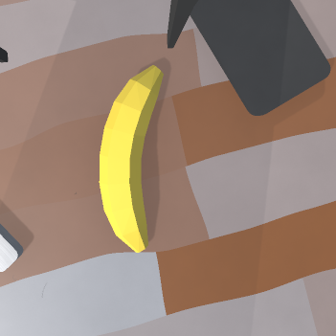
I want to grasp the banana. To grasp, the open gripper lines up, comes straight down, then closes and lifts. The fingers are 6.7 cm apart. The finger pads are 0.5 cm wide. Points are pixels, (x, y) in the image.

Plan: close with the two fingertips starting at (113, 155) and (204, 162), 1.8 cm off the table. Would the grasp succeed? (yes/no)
no
